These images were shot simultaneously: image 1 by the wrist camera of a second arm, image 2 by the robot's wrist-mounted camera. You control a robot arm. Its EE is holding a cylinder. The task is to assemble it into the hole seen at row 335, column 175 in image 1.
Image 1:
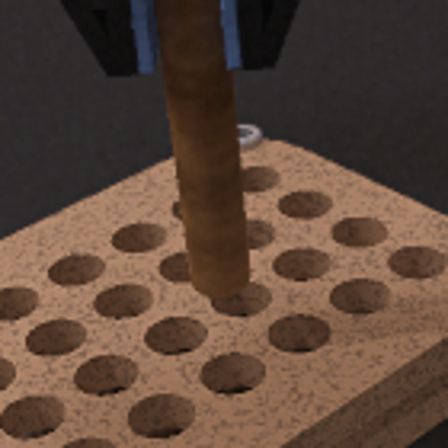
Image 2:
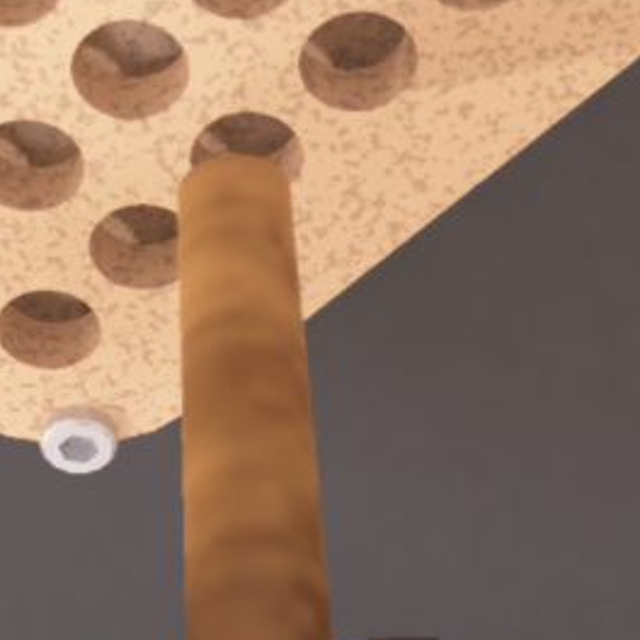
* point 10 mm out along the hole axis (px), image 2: x=125, y=146

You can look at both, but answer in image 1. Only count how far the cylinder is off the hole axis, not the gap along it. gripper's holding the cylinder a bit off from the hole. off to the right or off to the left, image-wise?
to the right

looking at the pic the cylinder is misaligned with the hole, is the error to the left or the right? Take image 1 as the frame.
to the right
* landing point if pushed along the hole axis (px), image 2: x=230, y=99
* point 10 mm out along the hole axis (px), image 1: x=168, y=277
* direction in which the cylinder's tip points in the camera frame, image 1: [0.10, 0.66, 0.75]
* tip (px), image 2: x=233, y=189
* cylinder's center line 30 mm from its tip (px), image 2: x=255, y=569
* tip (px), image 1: x=220, y=278
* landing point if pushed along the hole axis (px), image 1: x=227, y=347

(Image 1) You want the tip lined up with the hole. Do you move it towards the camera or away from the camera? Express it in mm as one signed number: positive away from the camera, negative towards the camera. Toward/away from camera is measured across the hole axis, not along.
4

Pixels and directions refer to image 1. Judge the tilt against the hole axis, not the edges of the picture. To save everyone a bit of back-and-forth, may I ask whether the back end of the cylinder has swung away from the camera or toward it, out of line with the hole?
Toward

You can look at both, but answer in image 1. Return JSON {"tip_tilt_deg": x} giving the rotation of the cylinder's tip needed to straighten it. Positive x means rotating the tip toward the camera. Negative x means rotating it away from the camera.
{"tip_tilt_deg": 10}
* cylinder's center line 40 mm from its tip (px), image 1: x=192, y=26
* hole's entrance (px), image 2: x=130, y=70

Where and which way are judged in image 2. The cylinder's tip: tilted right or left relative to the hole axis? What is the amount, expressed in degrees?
left, 1 degree

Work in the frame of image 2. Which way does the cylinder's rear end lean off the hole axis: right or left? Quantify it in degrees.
right, 1 degree

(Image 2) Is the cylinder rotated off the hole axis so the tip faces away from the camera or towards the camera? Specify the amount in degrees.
towards, 10 degrees

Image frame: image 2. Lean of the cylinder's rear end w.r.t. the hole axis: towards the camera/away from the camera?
away
